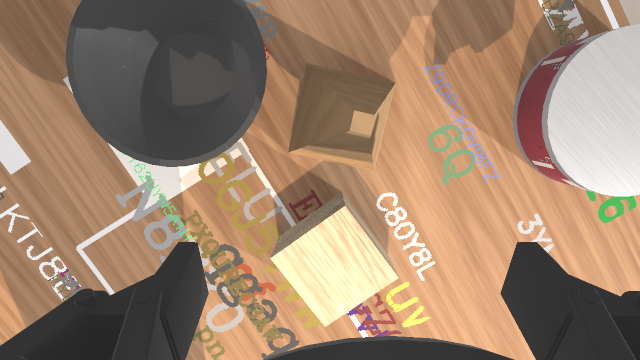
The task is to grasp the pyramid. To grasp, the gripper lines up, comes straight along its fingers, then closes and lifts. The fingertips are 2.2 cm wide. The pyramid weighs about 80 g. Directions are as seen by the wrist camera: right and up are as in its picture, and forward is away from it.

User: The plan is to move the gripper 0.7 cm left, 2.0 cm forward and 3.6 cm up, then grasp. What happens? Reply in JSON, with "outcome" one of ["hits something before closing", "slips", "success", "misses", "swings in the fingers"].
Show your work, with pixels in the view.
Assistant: Open fingertips: [203, 160] and [463, 159]
Their height above the table: 8.5 cm
Way in: clear.
The fingers overlap it by 1.3 cm from their tips.
Width at the pads: 2.0 cm
Once gripped, the pads press on it about 15° from head-on.
Weight: about 80 g
Center of mass: [344, 119]
The pads can hold that.
Answer: {"outcome": "success"}

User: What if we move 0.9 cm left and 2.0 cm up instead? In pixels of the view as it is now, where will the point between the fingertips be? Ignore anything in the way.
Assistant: [328, 208]

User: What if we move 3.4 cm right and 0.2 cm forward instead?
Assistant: [457, 267]

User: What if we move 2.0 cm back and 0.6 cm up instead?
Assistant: [362, 265]

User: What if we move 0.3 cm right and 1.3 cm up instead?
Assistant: [365, 228]
